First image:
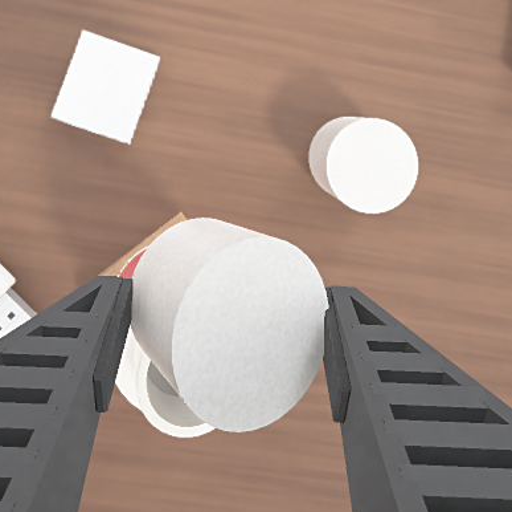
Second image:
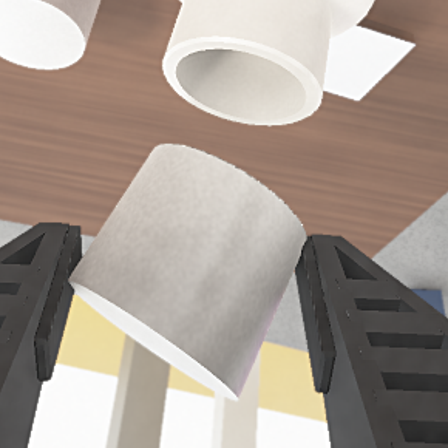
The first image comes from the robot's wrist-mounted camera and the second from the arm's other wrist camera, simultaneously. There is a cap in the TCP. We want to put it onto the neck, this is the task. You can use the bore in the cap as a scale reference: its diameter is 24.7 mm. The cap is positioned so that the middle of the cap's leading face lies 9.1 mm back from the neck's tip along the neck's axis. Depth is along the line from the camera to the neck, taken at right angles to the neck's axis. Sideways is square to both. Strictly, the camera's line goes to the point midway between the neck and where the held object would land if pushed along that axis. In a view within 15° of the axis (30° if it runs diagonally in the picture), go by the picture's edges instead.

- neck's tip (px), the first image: (192,376)
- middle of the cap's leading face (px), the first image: (197,291)
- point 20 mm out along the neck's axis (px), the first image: (209,430)
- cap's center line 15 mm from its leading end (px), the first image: (234,315)
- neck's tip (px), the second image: (239,87)
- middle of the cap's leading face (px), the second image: (226,196)
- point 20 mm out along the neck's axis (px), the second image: (204,231)
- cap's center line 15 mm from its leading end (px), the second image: (176,288)
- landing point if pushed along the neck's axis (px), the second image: (238,143)
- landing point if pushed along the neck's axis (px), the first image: (191,279)
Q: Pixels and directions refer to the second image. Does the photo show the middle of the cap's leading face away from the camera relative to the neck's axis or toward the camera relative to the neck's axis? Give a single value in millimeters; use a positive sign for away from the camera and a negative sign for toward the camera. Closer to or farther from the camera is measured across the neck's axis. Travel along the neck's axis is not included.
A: 19
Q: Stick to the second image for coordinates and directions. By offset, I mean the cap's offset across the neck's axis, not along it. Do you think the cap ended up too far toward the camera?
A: No
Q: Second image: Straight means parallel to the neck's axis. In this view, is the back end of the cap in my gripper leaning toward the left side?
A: Yes
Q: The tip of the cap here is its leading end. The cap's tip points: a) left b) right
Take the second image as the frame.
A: b
